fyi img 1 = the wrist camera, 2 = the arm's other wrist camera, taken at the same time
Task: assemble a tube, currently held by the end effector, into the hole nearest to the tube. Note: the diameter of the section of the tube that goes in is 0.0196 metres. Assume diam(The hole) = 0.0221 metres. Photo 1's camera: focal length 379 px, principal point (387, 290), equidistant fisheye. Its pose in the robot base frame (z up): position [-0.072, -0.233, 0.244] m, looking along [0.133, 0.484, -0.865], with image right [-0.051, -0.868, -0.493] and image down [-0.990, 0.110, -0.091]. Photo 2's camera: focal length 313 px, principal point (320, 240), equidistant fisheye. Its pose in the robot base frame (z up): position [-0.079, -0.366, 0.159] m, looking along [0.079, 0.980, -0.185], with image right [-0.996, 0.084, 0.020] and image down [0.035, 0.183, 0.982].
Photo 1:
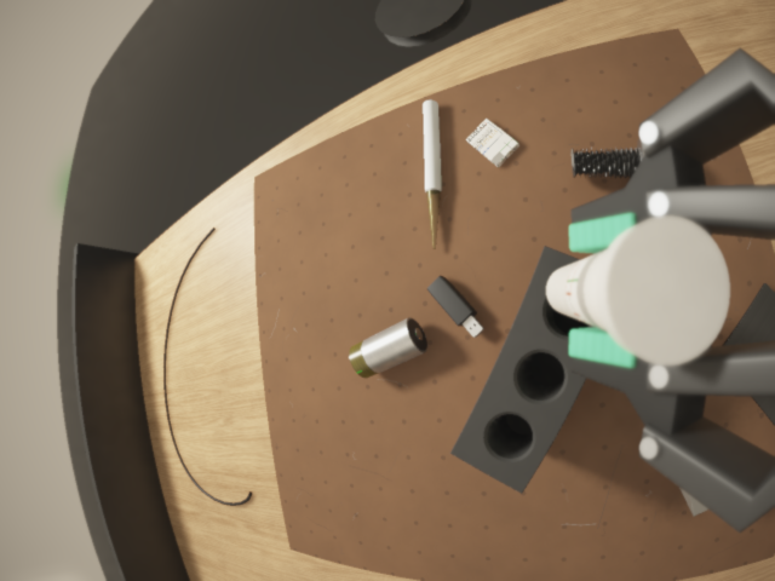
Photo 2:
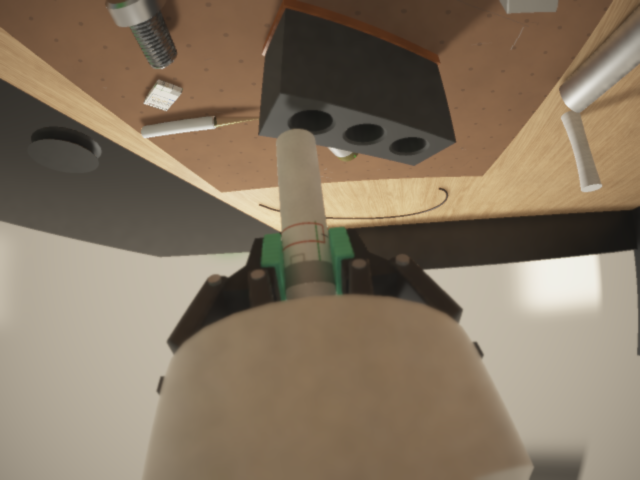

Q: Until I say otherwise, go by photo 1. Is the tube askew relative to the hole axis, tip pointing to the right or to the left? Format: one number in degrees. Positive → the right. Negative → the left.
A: -12

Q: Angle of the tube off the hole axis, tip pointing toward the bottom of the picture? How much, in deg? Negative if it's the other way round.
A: -6

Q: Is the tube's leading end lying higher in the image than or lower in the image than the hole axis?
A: higher

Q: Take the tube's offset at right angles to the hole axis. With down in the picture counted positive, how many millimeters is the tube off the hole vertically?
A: -8.1 mm
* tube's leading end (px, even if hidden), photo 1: (568, 290)
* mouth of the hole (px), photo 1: (569, 311)
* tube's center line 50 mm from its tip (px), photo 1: (598, 290)
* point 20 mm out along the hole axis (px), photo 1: (568, 309)
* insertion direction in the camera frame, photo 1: [0.49, 0.09, 0.87]
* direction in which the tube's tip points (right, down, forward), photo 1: [0.30, 0.00, 0.95]
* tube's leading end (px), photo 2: (295, 140)
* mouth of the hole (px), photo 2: (311, 123)
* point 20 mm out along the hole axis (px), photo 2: (312, 157)
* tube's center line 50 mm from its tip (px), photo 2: (304, 231)
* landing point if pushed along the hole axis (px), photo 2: (295, 123)
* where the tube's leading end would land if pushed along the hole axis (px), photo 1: (569, 292)
